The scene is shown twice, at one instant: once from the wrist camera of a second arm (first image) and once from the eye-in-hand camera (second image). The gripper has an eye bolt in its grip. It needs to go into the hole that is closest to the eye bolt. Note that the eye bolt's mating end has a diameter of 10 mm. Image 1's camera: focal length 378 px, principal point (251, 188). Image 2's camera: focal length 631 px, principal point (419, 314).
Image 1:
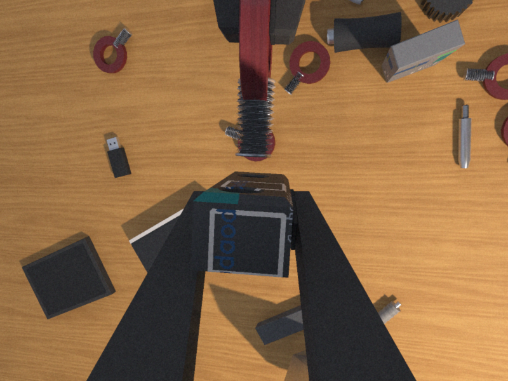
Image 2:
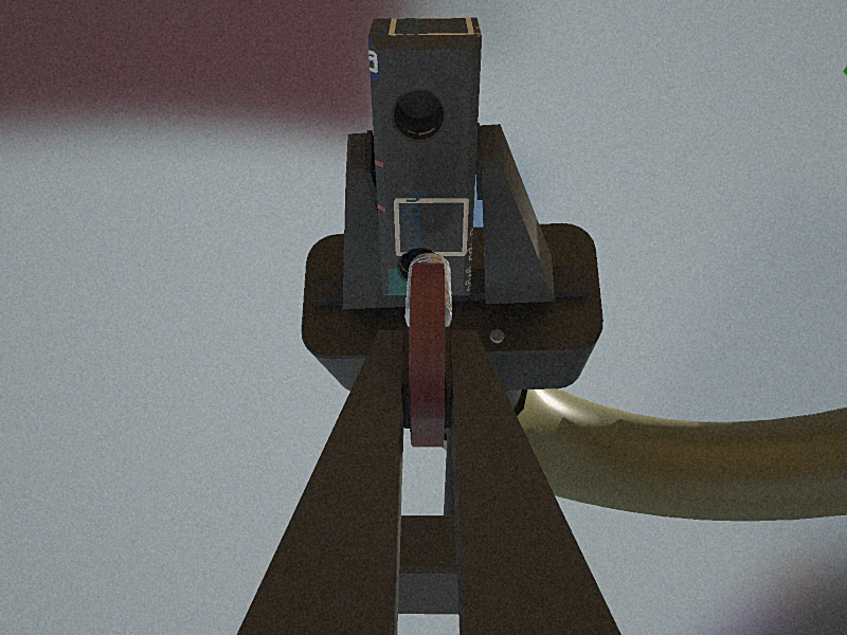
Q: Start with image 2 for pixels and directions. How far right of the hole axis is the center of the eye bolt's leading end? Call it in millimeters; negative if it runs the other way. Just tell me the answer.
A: 2.1
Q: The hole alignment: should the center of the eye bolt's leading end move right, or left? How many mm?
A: left, 2.1 mm
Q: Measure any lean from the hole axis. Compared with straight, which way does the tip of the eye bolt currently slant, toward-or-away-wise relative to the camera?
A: Away from the camera
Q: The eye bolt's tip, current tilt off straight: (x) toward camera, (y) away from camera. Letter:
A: y
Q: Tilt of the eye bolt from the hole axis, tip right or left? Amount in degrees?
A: right, 0.6°
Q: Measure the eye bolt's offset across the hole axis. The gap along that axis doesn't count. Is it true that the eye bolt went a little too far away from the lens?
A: No
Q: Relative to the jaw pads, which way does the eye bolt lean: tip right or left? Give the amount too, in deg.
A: right, 0.8°
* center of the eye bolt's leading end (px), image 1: (253, 156)
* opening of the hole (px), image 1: (241, 189)
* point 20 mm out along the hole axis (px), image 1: (245, 108)
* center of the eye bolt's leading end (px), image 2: (429, 270)
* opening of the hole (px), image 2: (420, 267)
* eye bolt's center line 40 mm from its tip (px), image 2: (427, 384)
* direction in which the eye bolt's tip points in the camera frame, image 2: [0.02, -0.58, 0.81]
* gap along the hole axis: 8.2 mm
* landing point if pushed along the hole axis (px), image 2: (429, 251)
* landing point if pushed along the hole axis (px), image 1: (251, 187)
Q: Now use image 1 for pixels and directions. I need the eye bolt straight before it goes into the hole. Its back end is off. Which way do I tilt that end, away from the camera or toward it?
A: Toward the camera.
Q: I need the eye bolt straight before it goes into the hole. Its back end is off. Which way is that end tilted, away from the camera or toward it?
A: Away from the camera.
